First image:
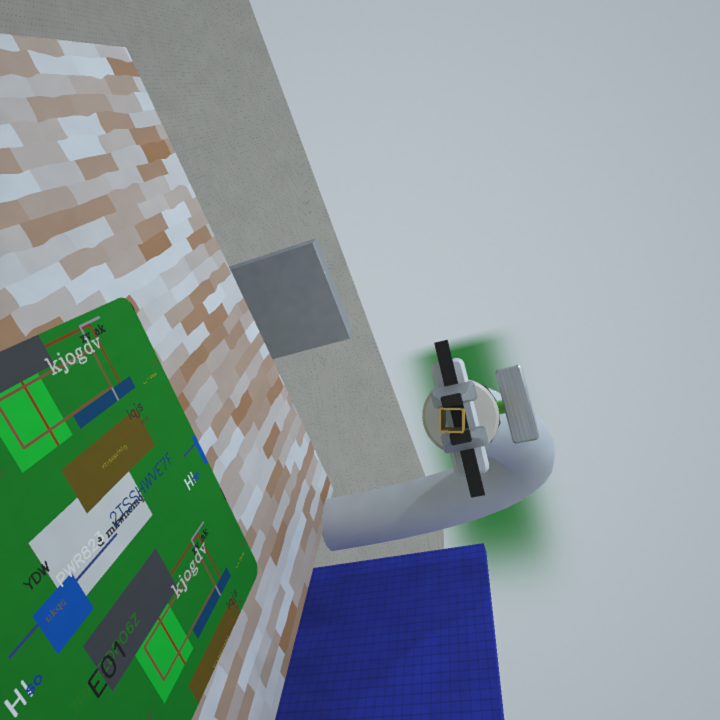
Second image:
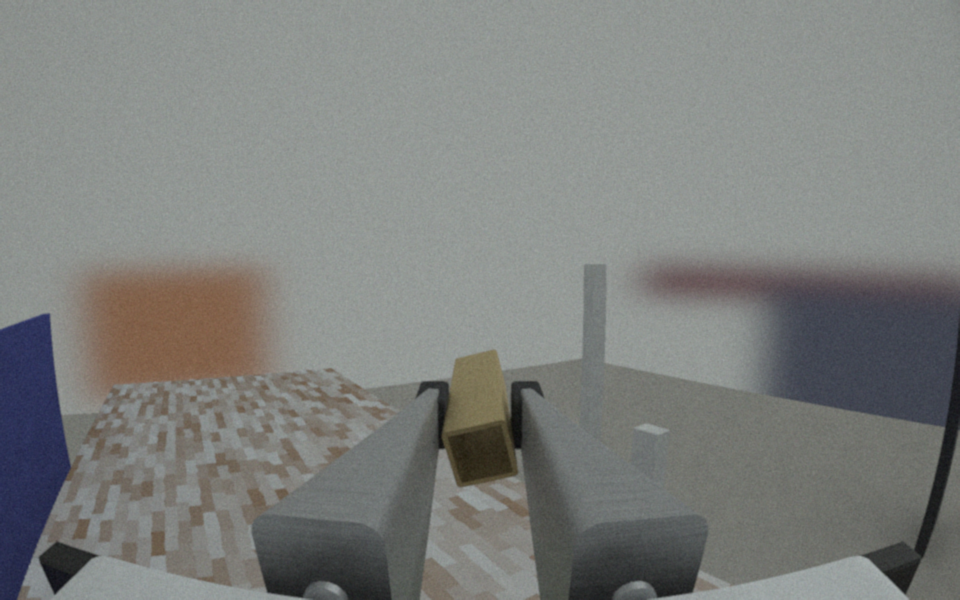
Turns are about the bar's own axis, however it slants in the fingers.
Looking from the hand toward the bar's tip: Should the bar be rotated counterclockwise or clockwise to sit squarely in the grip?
clockwise
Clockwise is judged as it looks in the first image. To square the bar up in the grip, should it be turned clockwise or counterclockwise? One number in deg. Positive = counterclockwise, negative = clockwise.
14
